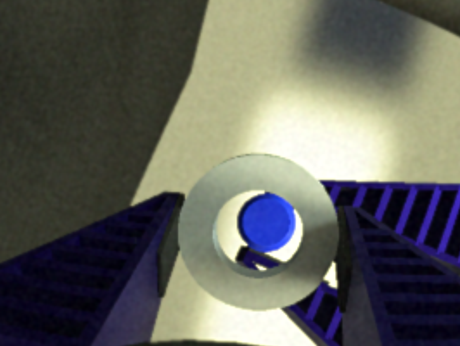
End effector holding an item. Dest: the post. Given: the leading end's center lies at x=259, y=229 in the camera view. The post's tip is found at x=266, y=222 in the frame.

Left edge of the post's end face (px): x=242, y=222
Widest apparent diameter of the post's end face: 47 px
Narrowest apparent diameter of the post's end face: 46 px
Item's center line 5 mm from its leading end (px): x=258, y=232
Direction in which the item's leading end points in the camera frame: [0.03, 0.08, 1.00]
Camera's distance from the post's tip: 17.6 cm
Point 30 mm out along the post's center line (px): x=265, y=218
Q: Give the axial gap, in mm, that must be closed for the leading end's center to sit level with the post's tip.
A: Hard to tell from nearly end-on: about 7 to 26 mm. A look from the side would settle it.
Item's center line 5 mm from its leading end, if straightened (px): x=258, y=228
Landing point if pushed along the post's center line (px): x=260, y=230
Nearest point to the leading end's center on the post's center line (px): x=266, y=220
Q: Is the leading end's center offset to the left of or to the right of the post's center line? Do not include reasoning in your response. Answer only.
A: Left
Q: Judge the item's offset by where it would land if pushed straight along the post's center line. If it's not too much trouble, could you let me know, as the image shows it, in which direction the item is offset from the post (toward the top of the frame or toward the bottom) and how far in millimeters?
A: Toward the bottom of the frame, 2 mm
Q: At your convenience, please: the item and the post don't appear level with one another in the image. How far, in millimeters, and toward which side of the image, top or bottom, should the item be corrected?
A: Toward the top, 2 mm
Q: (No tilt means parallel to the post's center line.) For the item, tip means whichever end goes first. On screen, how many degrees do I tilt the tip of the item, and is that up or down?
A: 12°, down
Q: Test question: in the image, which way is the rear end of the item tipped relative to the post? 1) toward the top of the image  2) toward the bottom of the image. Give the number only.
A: 2
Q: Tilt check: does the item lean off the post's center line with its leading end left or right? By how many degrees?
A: Right, 1°
